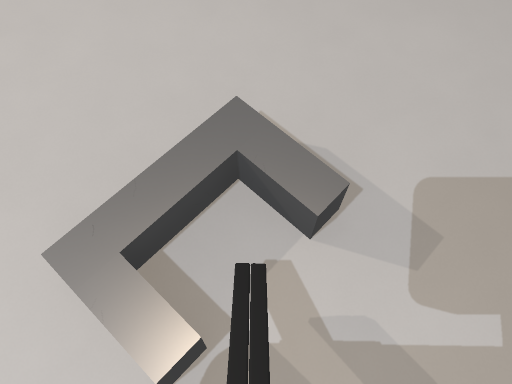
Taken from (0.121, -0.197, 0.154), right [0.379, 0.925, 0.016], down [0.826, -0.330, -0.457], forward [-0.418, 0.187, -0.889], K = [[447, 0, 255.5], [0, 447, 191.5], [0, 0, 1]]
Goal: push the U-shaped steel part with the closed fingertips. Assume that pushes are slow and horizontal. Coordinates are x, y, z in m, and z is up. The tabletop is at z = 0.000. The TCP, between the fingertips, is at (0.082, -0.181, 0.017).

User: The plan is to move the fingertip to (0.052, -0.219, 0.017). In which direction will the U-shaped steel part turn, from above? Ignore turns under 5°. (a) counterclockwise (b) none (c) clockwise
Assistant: c

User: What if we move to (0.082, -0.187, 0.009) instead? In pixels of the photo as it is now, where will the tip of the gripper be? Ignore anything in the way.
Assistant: (231, 287)

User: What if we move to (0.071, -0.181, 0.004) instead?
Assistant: (238, 254)

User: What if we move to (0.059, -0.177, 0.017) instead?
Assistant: (234, 207)

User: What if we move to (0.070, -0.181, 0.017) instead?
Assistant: (236, 240)
